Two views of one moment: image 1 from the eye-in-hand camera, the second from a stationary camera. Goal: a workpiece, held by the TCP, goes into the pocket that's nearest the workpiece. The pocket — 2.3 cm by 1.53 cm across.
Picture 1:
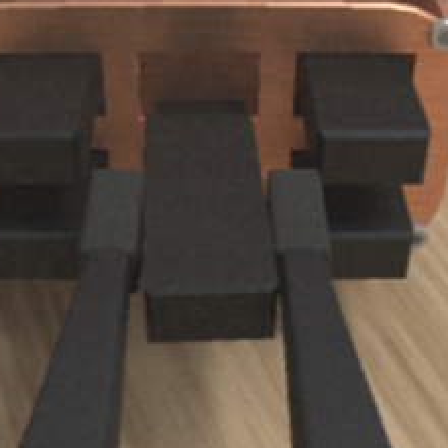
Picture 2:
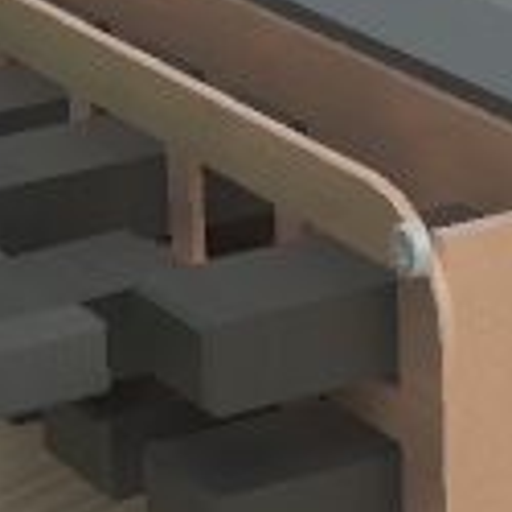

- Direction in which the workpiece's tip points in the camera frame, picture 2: [0.89, -0.23, 0.40]
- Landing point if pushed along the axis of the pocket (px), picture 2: (234, 275)
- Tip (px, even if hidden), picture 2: (170, 290)
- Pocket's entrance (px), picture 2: (233, 236)
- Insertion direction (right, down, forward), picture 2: [0.91, -0.22, 0.36]
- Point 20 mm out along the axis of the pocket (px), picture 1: (198, 145)
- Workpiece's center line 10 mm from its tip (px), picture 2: (102, 308)
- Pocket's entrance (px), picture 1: (199, 86)
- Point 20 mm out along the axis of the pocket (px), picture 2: (94, 268)
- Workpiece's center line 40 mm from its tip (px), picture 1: (208, 284)
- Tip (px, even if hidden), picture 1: (197, 137)
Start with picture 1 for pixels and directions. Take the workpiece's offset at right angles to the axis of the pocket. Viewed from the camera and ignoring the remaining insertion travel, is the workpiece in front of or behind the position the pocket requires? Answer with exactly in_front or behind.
behind
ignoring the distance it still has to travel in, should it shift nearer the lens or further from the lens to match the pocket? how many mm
nearer the lens, 5.4 mm
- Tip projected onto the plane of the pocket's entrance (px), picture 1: (197, 111)
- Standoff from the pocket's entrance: 9.3 mm
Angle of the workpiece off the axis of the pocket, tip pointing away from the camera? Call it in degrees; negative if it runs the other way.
0
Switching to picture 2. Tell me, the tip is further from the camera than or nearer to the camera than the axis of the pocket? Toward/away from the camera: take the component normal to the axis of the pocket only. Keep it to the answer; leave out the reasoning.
Further
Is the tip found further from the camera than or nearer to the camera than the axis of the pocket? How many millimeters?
Further, 2.3 mm
